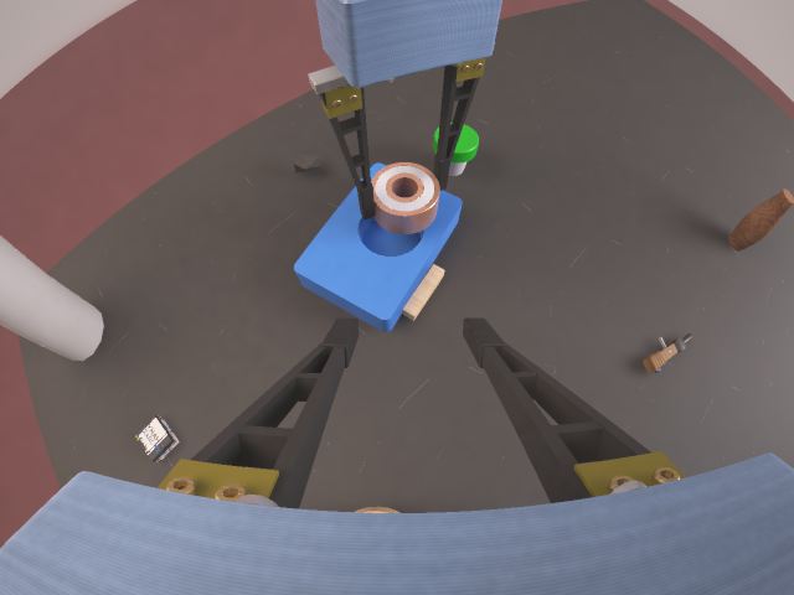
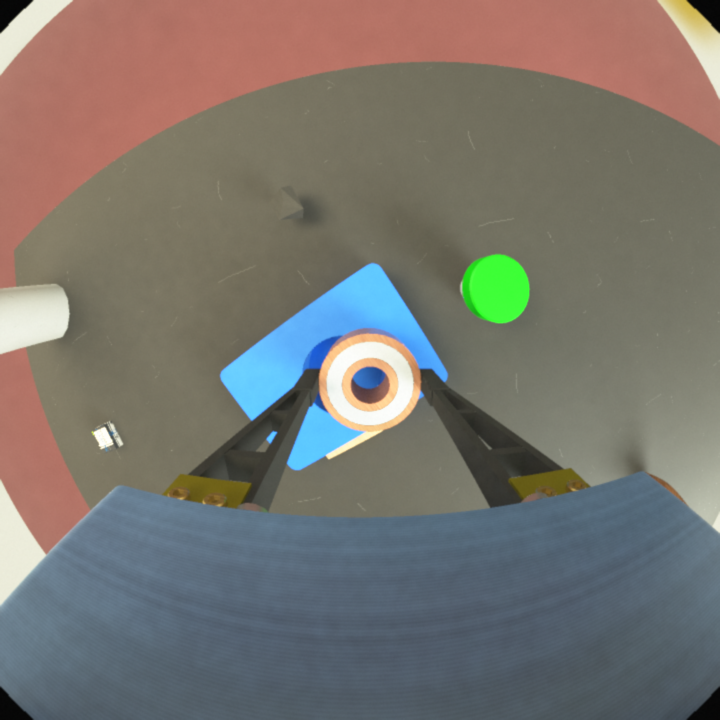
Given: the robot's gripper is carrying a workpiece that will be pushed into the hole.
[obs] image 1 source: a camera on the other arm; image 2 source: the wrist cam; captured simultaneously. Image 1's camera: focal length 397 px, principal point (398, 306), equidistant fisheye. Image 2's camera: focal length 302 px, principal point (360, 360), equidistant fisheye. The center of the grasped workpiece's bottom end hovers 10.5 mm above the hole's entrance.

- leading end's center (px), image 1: (404, 207)
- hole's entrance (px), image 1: (390, 228)
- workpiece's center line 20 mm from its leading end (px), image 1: (404, 189)
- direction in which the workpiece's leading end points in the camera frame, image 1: [0.00, 0.37, 0.93]
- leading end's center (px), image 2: (368, 372)
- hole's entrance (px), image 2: (343, 377)
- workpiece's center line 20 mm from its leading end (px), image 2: (370, 383)
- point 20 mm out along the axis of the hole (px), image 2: (341, 388)
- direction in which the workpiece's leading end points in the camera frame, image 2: [0.00, -0.22, 0.98]
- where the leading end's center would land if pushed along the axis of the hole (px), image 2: (368, 367)
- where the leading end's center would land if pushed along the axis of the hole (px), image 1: (404, 215)
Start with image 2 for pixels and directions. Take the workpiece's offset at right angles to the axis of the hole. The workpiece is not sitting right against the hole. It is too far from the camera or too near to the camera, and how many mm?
Too near to the camera, by 6 mm.
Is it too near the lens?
Yes
